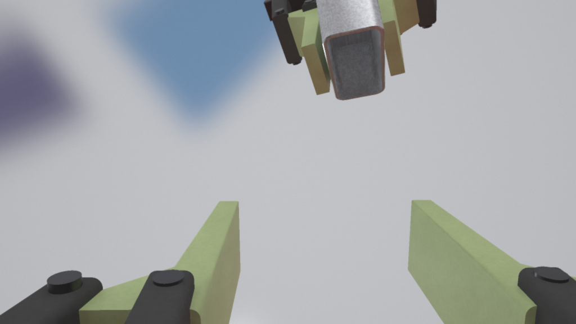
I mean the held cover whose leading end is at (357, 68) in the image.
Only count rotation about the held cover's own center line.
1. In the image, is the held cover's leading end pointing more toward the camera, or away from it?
toward
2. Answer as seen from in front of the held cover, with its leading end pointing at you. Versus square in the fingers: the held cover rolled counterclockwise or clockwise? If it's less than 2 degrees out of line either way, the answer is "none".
clockwise
